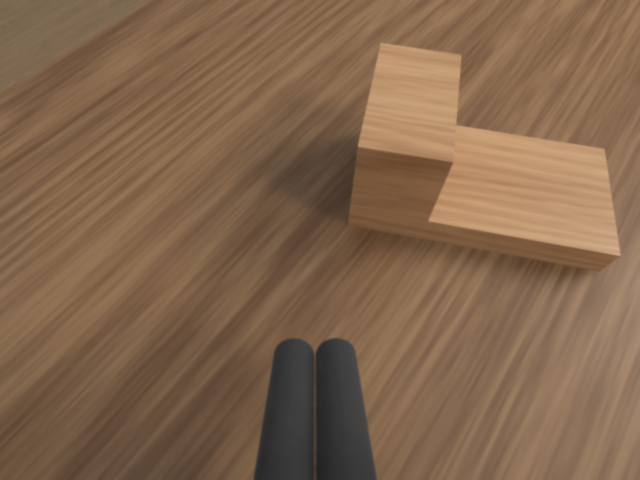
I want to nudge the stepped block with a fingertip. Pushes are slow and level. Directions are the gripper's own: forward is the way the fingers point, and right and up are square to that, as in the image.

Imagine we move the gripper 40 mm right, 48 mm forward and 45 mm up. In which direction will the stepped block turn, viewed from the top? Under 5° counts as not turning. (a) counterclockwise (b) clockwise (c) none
c
